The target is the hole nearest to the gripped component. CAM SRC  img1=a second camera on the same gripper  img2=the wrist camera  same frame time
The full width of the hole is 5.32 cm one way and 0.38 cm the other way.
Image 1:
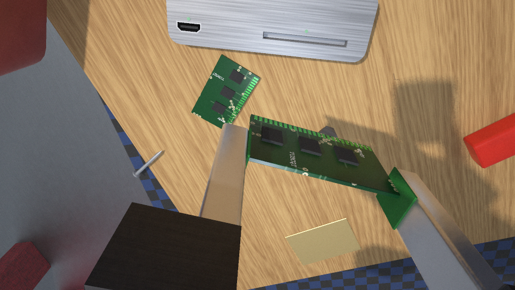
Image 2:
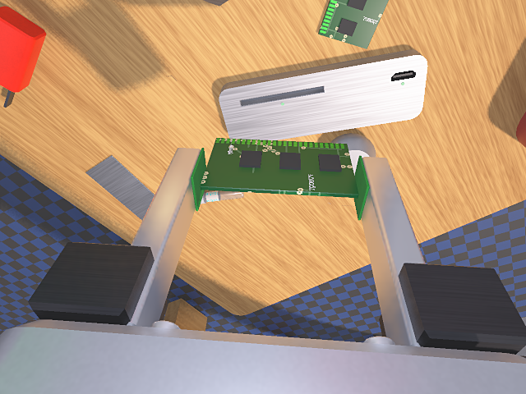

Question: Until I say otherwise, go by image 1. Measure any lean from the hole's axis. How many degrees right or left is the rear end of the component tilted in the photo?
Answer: 3° right.
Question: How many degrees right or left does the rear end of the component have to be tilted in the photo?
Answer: 3° left.
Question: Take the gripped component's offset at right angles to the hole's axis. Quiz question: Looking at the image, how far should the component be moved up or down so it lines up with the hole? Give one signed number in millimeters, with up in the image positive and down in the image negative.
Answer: +20 mm
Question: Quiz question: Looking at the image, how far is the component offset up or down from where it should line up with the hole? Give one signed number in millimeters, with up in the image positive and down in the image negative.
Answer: -20 mm
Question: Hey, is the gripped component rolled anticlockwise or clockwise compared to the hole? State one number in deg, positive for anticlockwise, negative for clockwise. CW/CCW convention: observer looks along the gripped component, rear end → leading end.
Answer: -11
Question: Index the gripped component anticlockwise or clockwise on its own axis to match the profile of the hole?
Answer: anticlockwise
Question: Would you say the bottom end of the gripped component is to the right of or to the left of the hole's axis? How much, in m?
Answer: left, 0.003 m
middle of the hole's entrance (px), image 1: [305, 39]
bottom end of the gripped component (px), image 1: [311, 132]
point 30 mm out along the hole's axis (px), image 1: [309, 49]
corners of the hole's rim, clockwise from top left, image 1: [263, 32], [347, 40], [346, 47], [263, 38]
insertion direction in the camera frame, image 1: [0.05, -0.49, 0.87]
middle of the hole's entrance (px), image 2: [281, 96]
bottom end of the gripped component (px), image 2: [281, 142]
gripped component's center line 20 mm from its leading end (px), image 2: [279, 172]
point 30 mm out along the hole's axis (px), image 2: [282, 118]
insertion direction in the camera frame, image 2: [0.02, -0.64, 0.77]
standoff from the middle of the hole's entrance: 0.090 m
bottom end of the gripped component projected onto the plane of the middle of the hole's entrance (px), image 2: [277, 64]
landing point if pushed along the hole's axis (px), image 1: [299, 70]
